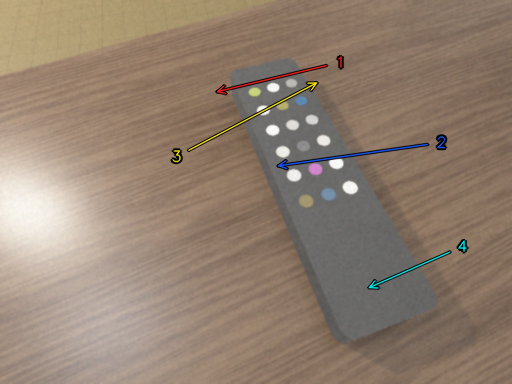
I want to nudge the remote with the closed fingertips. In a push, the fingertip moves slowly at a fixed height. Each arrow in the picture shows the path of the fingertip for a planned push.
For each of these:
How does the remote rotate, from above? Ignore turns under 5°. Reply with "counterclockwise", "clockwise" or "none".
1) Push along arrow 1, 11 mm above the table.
counterclockwise
